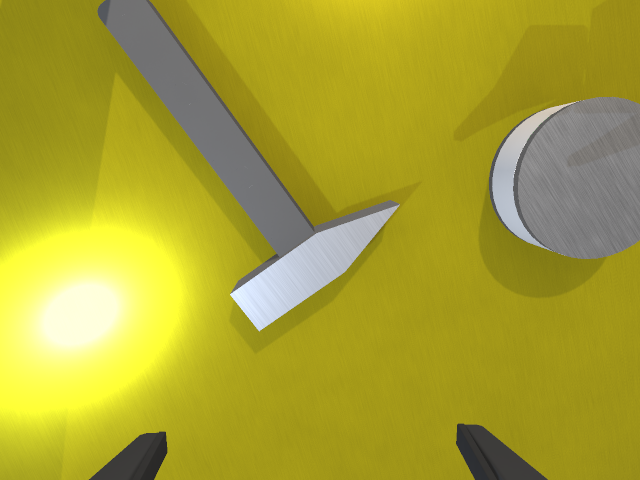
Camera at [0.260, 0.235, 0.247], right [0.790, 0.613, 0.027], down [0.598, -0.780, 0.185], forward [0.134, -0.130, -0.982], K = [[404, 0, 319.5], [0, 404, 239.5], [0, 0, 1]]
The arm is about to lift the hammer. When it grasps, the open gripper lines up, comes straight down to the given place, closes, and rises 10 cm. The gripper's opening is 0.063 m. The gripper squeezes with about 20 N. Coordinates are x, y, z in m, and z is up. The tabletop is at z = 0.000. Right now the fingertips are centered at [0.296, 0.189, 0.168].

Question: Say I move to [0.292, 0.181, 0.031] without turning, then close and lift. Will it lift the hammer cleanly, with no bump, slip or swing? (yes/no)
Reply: no

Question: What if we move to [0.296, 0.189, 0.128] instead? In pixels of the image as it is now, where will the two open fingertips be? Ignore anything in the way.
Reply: [211, 354] and [410, 350]

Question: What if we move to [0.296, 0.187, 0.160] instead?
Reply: [174, 422] and [437, 416]

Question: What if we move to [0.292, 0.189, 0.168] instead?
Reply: [153, 432] and [444, 424]

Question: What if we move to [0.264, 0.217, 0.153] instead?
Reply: [142, 238] and [410, 234]
